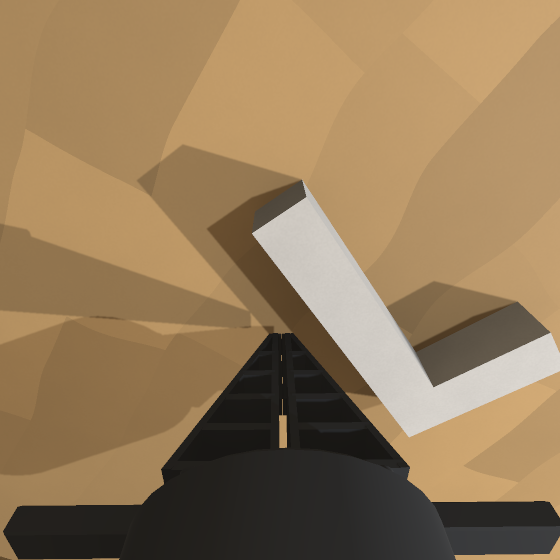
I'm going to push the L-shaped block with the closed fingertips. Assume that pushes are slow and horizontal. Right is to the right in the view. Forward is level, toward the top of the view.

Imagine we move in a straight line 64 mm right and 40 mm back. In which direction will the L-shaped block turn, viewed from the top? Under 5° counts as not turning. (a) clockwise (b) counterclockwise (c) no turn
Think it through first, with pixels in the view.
The push goes from [281, 341] to [437, 419].
In the view, it goes mostly right.
The center of mass is at [398, 332].
The push's line passes below the center of mass.
Pushing right, below the center of mass, turns it counterclockwise.
Answer: b
